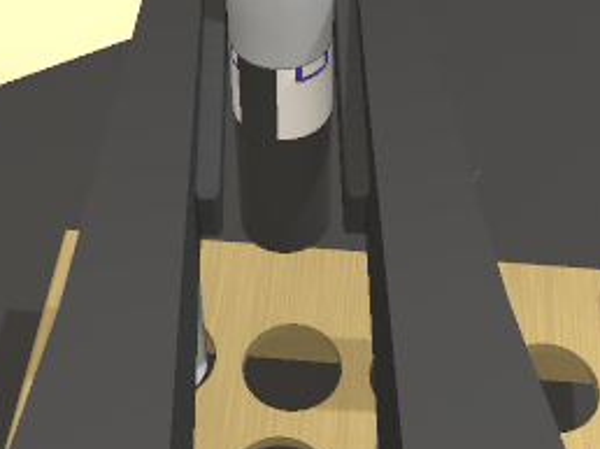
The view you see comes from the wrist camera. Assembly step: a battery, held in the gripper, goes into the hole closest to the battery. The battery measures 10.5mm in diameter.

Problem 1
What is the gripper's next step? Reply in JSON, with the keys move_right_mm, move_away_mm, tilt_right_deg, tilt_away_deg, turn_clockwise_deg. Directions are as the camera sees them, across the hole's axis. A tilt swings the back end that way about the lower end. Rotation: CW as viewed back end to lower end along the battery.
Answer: {"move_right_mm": 0.6, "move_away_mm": -2.0, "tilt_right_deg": 1, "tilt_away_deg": 0, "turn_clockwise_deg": 0}
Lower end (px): (285, 218)
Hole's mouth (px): (292, 366)
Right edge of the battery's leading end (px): (328, 218)
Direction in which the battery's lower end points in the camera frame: [0.01, 0.73, 0.68]
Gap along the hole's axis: 28 mm
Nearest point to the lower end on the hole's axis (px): (291, 232)
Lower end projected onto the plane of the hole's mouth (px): (287, 352)
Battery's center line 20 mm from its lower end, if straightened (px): (284, 100)
